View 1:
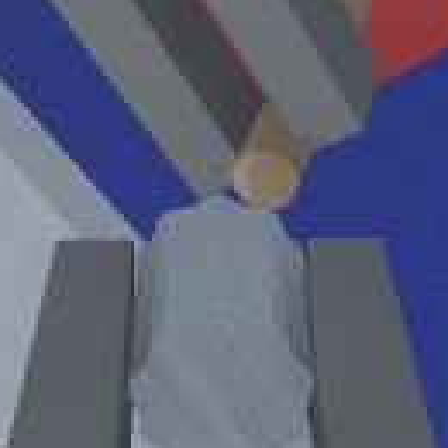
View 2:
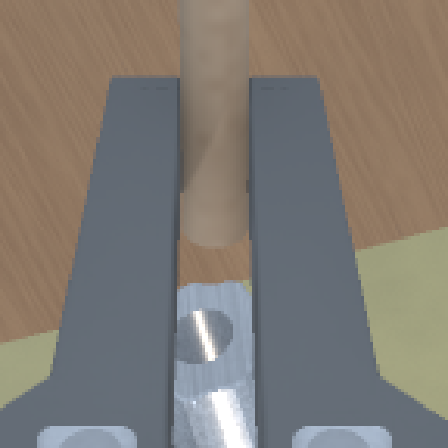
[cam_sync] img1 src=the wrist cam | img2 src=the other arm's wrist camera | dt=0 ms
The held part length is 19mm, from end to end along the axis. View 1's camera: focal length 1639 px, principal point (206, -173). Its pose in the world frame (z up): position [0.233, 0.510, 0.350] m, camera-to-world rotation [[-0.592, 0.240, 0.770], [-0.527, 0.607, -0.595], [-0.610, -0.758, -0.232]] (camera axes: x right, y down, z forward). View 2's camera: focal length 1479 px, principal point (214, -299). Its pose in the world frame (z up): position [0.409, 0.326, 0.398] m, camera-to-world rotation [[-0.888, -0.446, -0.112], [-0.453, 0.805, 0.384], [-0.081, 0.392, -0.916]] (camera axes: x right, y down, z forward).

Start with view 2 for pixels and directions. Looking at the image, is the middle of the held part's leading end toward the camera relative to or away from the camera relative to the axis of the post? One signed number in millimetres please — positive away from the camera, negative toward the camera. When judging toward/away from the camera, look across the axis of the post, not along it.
0.5
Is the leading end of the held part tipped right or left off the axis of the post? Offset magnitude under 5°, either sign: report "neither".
left
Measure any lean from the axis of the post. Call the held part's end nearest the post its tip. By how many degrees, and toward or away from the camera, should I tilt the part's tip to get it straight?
8 degrees, away from the camera.
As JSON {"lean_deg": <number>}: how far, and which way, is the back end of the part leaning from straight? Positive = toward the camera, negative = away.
{"lean_deg": -8}
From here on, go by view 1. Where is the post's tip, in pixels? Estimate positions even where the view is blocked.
(264, 180)
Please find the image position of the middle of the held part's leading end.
(220, 266)
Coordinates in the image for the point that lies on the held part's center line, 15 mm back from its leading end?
(221, 367)
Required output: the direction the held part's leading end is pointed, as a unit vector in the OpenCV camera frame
[0.00, -0.33, 0.94]
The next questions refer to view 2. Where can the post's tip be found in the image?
(215, 226)
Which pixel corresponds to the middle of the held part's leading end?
(201, 336)
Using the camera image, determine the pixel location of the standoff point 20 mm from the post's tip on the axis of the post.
(216, 387)
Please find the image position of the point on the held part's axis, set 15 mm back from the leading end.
(232, 434)
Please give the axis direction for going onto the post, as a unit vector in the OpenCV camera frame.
[0.00, -0.96, -0.28]
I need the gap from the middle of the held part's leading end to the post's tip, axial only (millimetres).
13.9 mm
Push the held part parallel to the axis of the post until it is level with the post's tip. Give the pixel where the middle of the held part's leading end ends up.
(200, 224)
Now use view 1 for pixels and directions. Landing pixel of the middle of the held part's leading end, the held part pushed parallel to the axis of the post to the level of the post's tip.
(254, 189)
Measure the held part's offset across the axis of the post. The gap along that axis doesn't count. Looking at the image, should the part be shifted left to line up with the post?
No
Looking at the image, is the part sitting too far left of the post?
Yes
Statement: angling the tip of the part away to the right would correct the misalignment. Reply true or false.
true
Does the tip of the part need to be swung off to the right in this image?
Yes.
